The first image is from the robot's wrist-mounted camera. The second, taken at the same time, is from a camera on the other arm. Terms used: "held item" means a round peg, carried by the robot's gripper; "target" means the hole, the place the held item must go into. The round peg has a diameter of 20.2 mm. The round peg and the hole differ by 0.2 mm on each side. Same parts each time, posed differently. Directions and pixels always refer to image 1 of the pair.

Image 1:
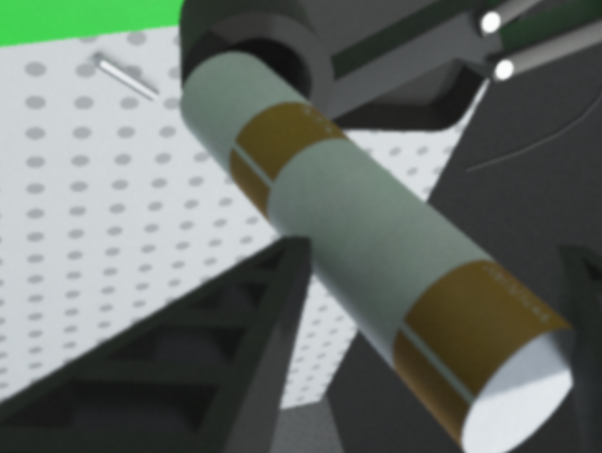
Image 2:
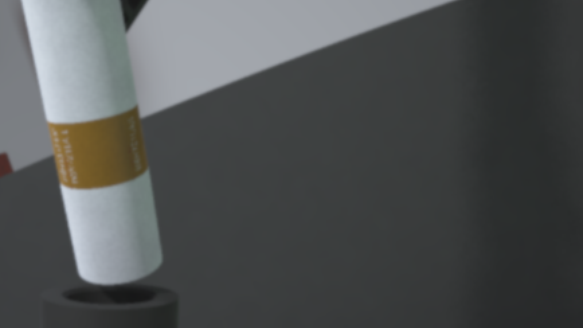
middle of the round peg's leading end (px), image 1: [228, 99]

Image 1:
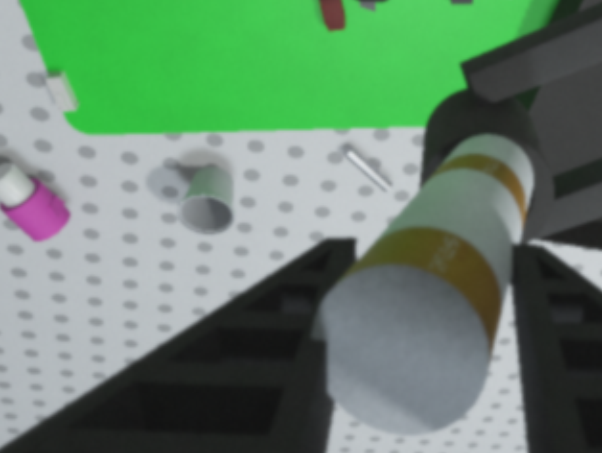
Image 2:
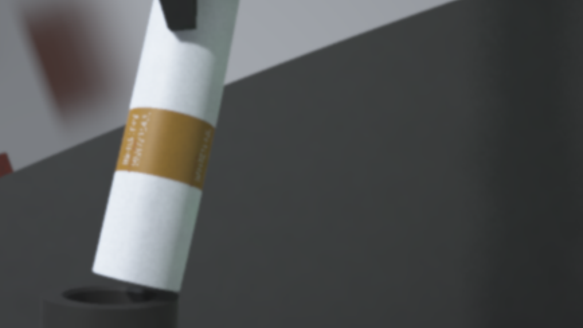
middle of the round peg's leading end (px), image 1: [488, 178]
